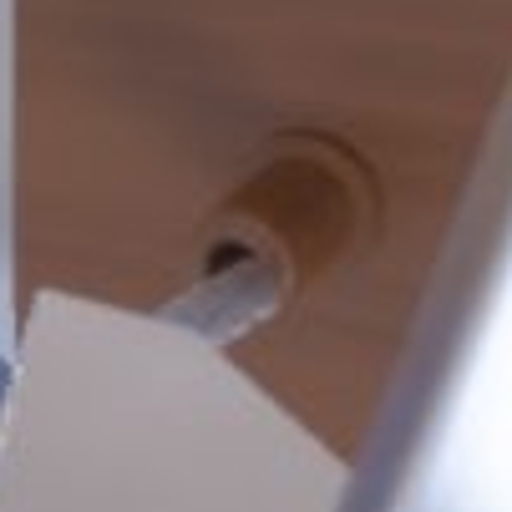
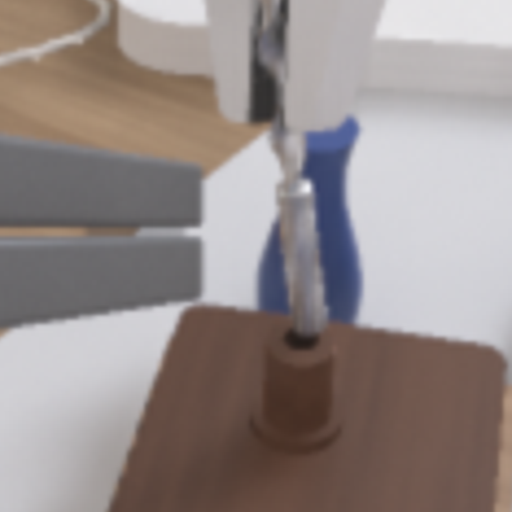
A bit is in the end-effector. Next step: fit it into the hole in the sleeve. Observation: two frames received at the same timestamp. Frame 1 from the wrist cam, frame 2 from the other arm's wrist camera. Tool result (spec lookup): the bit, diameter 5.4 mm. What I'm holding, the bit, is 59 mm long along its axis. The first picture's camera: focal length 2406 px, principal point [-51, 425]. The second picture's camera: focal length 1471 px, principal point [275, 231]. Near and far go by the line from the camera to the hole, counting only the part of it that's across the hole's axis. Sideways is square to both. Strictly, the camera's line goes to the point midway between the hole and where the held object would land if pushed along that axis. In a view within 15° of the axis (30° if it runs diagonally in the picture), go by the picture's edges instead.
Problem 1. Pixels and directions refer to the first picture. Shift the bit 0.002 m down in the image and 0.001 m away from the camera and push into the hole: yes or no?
No. That move goes the wrong way. Swing the bit's rear end 4° down in the image and 9° away from the camera, pivoting on its leading end. Move the bit 0.002 m up in the image and 0.001 m away from the camera. Then guide it straight in.
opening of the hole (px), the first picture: [233, 270]
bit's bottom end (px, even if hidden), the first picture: [255, 287]
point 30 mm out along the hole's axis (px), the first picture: [81, 400]
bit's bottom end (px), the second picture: [310, 327]
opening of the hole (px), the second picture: [301, 338]
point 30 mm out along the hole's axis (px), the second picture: [310, 183]
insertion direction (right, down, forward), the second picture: [-0.03, 0.79, 0.62]
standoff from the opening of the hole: 0.001 m
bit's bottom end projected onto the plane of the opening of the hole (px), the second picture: [310, 329]
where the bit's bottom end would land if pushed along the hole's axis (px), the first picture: [257, 285]

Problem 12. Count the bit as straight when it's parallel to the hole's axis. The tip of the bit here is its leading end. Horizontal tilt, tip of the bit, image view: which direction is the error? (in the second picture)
Right

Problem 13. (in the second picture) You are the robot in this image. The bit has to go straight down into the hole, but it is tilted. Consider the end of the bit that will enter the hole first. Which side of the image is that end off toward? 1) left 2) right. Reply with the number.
2

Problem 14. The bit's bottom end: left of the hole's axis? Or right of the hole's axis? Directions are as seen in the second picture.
right

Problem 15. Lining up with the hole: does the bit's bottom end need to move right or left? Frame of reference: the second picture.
left
